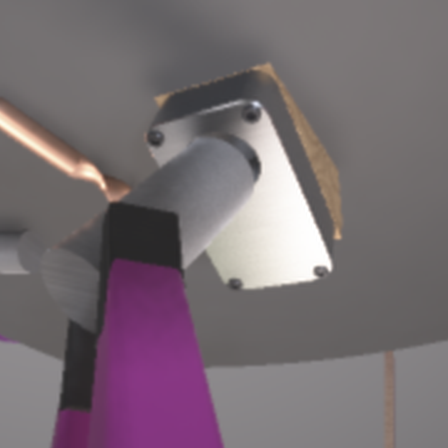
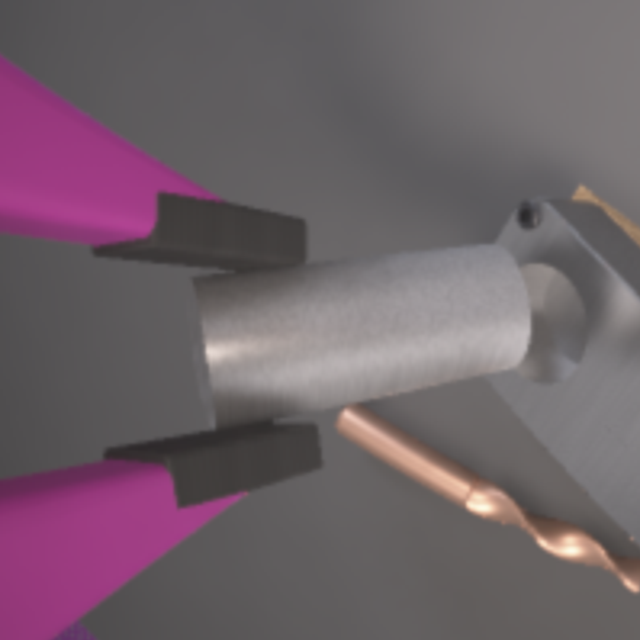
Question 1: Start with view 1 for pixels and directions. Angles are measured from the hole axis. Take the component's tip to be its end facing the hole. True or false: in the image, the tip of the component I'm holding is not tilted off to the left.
True

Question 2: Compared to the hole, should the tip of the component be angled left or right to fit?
Left.

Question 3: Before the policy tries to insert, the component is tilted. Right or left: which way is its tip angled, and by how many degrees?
Right, 19 degrees

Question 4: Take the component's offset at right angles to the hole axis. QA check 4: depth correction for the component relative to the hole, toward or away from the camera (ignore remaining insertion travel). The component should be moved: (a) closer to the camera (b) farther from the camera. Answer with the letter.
b
